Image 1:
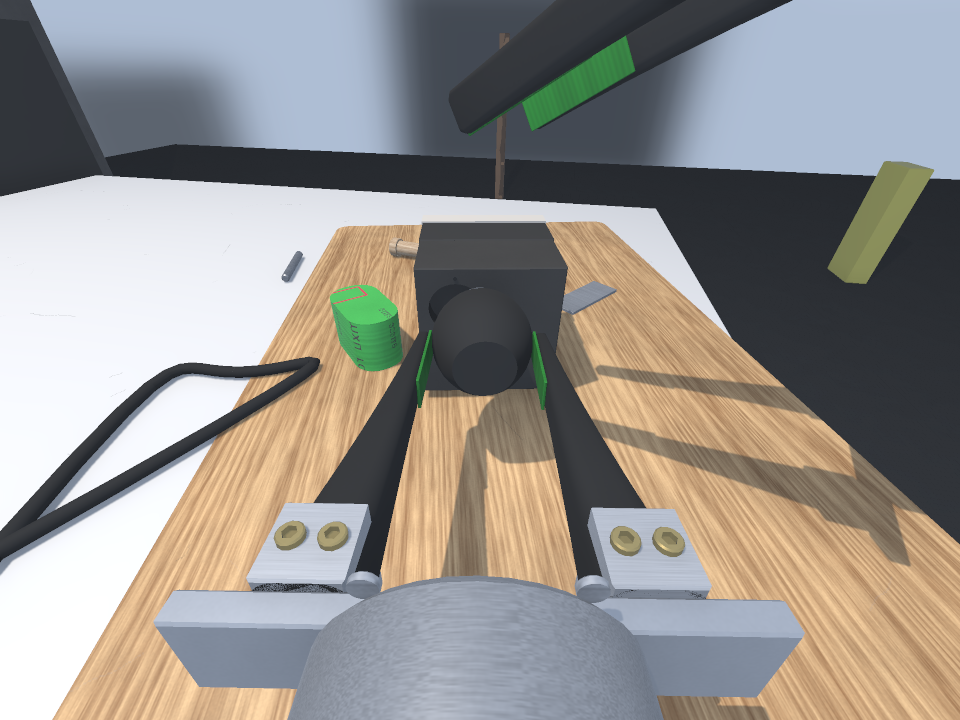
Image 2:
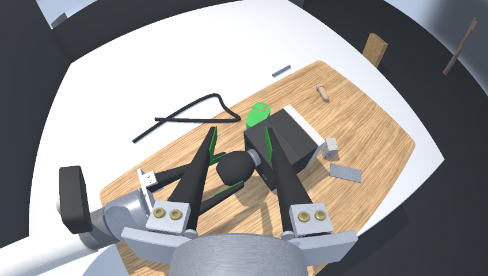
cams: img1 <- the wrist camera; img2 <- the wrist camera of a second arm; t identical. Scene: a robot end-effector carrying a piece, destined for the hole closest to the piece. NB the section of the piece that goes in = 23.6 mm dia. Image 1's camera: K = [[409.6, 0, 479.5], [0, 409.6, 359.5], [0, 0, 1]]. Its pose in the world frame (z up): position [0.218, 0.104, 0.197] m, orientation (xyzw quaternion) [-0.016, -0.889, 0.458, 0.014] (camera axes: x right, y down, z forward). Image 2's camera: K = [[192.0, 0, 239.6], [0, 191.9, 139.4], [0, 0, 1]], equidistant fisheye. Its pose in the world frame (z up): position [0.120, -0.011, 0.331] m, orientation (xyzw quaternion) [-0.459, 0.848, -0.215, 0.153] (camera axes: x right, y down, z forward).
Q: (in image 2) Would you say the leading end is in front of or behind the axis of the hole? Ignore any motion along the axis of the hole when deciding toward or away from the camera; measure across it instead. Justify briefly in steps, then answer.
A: Image 2: leading end at (255, 156), hole at (251, 149)
Image 1: leading end at (479, 308), hole at (455, 309)
Let g be the gap along the axis, d the offset away from image 2's camera, and s the offset downward in image 2
s ≈ 10.5 mm
In image 2 it looks -0.6 mm out along the axis: 0.97 g + 0.25 d - 0.01 s = -0.6
In image 1 it looks -0.4 mm out along the axis: 0.48 g + 0.82 d + 0.3 s = -0.4
Solving: g = 0.7 mm, d = -4.7 mm
=> in front

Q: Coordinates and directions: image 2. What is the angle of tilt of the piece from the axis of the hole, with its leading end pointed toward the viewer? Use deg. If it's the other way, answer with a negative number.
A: -3

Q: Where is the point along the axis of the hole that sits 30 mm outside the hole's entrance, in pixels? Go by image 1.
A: (455, 342)

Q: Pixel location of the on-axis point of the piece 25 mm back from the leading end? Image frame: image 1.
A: (481, 333)

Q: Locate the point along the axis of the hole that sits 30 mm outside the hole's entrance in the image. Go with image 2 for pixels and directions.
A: (232, 161)

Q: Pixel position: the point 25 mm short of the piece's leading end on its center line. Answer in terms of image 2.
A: (240, 165)

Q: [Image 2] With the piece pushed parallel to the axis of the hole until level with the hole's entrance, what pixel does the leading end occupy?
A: (256, 156)

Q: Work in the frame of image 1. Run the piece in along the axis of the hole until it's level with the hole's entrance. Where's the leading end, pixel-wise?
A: (479, 308)

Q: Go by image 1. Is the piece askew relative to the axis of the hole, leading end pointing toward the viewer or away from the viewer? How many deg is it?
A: away, 3°
